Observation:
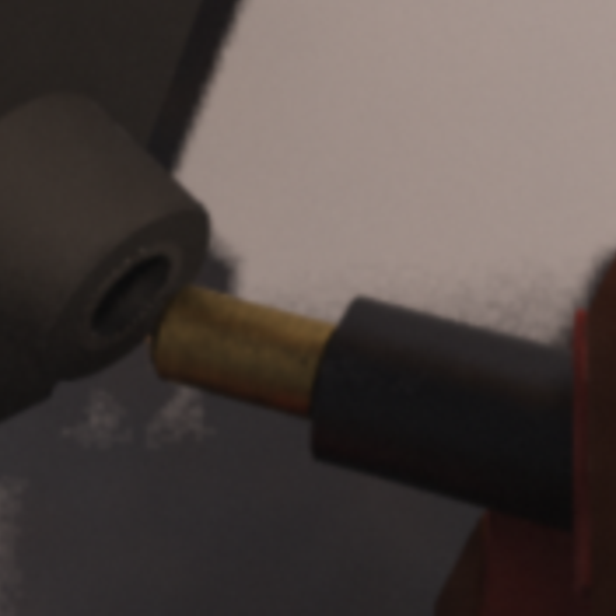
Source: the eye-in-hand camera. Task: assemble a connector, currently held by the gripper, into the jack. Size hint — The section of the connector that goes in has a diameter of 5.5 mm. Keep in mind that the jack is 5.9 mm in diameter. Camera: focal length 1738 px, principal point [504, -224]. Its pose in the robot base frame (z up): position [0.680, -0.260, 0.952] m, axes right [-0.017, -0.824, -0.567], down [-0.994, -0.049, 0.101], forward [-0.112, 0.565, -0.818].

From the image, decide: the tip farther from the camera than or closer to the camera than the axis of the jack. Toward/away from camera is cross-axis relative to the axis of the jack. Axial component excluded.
Farther

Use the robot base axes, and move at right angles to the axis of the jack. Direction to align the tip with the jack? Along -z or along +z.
+z

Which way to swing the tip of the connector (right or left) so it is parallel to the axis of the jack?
Right

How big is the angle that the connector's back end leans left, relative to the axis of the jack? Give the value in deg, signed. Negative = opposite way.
-26.4

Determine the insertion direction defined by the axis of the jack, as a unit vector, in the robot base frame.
[0.47, 0.88, 0.00]

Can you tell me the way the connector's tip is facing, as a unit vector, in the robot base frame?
[0.17, 0.92, 0.35]
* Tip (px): [163, 328]
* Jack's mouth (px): [131, 295]
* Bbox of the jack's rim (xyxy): [89, 253, 170, 337]
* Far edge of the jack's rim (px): [146, 310]
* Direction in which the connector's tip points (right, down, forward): [-0.96, -0.18, 0.22]
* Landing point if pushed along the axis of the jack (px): [142, 307]
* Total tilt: 26.5 deg
